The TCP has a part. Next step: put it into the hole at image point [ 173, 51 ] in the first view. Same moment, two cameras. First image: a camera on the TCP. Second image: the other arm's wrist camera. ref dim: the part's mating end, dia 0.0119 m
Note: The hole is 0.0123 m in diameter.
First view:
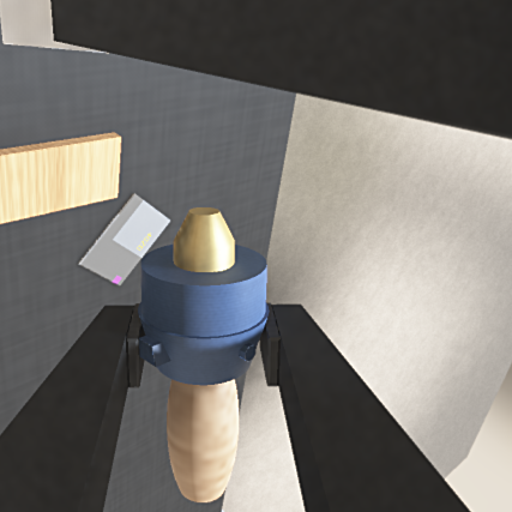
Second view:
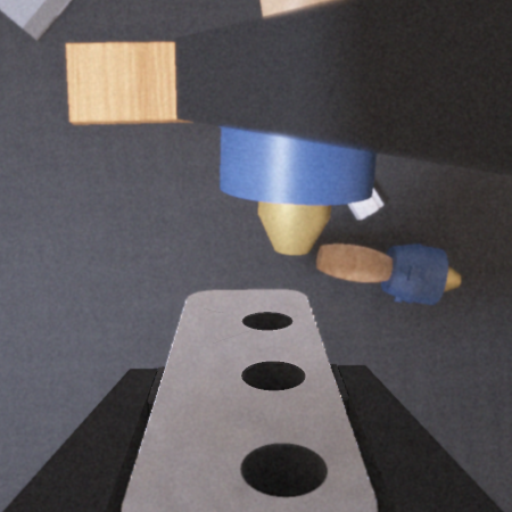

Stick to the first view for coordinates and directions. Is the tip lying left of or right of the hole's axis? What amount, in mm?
right, 5.6 mm
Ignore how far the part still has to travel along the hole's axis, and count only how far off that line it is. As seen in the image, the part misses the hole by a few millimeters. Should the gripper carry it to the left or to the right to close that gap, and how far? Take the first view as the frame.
To the left, 5.6 mm
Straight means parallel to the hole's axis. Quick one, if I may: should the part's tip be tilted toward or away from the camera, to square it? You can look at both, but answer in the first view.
Toward
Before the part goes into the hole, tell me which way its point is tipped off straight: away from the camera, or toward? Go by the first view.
Away
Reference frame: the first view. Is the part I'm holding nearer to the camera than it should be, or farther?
It's nearer than it should be.
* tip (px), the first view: (204, 211)
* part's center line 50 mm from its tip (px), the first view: (202, 438)
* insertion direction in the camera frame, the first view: [0.00, -0.95, -0.30]
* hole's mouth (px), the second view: (273, 375)
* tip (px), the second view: (292, 249)
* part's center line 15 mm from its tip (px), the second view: (297, 159)
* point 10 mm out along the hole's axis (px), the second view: (273, 328)
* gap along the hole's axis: 28.9 mm
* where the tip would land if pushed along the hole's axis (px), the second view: (290, 404)
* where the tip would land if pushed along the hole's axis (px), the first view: (204, 55)
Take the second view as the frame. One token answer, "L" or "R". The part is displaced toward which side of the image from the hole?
R
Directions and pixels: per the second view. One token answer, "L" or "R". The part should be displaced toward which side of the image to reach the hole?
L
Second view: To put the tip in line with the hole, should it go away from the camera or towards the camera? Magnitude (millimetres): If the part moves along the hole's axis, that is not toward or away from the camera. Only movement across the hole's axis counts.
away, 11.5 mm
